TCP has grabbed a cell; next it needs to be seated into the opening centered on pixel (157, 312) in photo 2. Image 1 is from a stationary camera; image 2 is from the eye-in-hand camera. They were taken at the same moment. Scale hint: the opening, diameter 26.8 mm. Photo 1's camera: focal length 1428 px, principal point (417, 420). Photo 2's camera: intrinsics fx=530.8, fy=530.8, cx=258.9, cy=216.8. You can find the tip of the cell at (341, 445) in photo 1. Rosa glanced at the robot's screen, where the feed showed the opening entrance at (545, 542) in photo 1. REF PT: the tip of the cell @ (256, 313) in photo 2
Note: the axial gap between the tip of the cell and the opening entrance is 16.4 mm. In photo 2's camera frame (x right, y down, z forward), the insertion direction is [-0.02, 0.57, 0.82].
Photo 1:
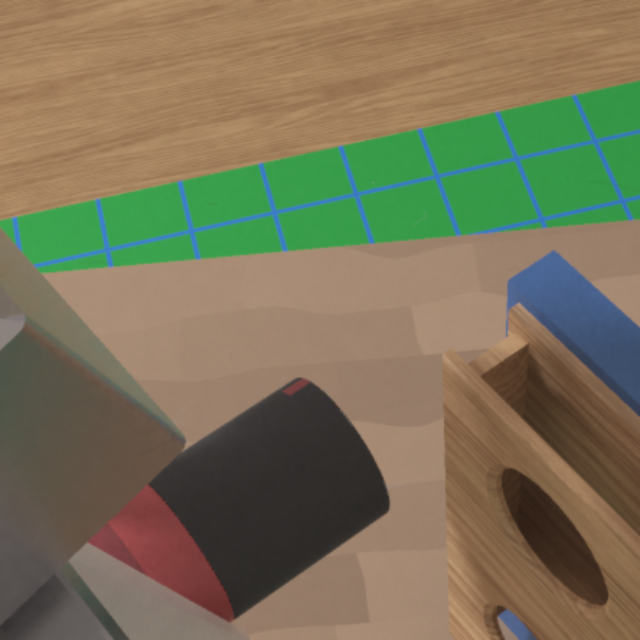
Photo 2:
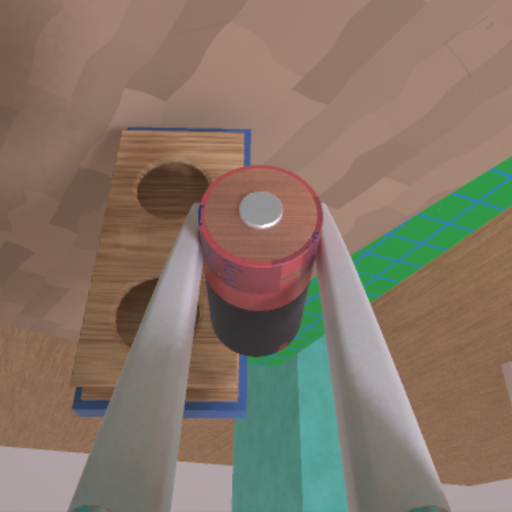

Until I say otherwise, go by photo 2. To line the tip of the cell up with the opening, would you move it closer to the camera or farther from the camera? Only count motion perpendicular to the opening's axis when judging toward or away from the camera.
Farther

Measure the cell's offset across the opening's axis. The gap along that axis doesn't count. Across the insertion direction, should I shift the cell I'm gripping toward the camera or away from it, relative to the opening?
I should shift it away from the camera.

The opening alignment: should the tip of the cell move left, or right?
Left

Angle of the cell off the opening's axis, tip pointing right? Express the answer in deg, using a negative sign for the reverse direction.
0

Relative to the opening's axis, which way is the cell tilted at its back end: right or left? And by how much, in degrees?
0 degrees
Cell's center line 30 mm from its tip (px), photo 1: (184, 551)
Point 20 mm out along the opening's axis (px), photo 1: (447, 616)
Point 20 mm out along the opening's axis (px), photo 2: (147, 283)
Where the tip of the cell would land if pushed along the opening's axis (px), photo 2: (255, 335)
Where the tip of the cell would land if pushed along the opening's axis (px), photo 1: (422, 391)
